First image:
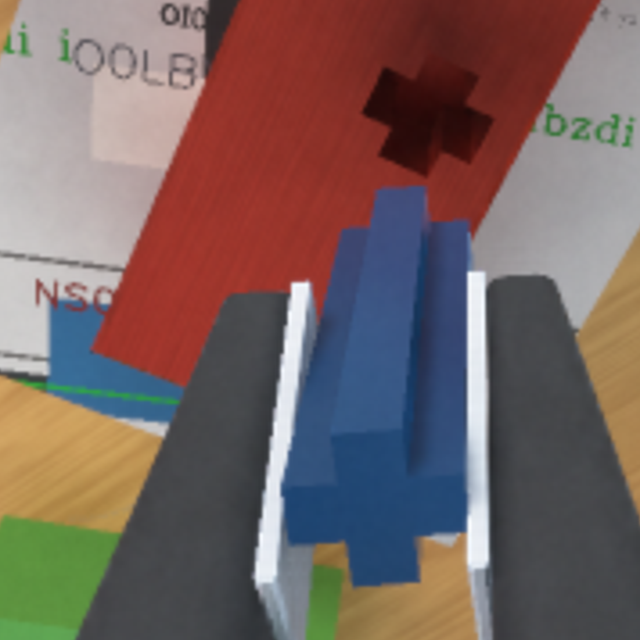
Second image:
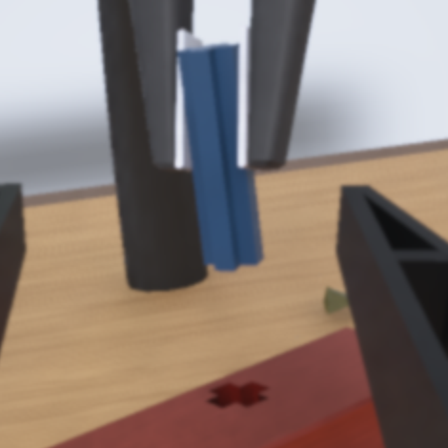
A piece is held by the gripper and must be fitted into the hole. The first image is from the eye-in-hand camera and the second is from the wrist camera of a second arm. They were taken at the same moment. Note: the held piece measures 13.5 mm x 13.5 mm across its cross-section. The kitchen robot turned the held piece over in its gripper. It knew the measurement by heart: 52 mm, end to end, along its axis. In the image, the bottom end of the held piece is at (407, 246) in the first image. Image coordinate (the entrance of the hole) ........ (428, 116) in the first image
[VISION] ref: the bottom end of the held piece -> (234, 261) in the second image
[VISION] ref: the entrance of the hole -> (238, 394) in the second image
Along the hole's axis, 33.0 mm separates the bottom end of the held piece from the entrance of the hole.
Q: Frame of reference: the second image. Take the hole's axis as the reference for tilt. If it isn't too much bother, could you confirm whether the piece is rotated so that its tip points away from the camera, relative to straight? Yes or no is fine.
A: Yes
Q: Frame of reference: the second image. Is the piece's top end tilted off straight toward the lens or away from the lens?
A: Toward the lens, 2 degrees.
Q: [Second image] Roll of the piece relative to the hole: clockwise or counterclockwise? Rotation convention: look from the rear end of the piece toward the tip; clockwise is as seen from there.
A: Counterclockwise
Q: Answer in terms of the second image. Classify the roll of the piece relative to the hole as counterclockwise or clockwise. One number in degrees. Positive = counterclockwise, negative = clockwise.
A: 31
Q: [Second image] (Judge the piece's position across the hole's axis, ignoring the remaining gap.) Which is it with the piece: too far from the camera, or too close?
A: Too far from the camera, 2 mm.
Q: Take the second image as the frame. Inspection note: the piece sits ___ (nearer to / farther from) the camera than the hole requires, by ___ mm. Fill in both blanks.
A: Farther from, 2 mm
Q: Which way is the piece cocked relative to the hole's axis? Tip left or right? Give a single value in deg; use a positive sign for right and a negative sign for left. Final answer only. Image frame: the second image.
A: 1
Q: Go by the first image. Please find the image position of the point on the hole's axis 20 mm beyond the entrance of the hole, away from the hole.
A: (423, 174)
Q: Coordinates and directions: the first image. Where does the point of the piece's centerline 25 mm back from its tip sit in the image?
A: (395, 349)
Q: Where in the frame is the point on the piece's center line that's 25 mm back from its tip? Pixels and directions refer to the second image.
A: (222, 161)
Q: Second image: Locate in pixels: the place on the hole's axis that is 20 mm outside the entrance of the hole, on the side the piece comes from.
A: (229, 317)
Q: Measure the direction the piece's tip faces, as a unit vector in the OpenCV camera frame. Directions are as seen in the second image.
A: [0.13, 0.97, 0.23]
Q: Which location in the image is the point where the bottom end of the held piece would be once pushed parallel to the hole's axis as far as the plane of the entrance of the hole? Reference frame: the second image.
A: (247, 389)
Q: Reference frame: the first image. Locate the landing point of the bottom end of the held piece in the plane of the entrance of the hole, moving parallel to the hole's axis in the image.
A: (419, 139)
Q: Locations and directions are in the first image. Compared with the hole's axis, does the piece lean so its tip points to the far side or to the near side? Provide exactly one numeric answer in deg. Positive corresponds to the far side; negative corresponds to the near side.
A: 2
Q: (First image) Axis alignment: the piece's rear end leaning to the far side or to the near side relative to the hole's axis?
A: Near side
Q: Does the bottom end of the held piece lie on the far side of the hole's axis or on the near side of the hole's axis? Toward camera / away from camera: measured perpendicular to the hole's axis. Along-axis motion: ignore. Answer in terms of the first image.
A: Far side
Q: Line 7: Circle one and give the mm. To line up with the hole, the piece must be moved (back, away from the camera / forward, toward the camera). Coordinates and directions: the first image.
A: Forward, toward the camera, 3 mm
